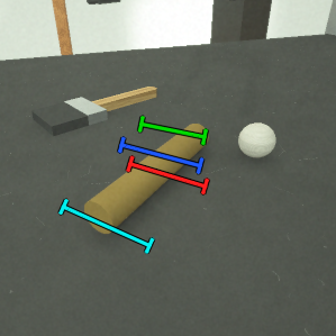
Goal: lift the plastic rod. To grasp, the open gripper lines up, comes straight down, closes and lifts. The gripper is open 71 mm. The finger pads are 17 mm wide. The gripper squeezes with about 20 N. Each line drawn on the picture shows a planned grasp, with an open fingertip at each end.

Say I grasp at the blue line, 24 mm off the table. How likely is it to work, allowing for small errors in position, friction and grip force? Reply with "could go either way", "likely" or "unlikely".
unlikely
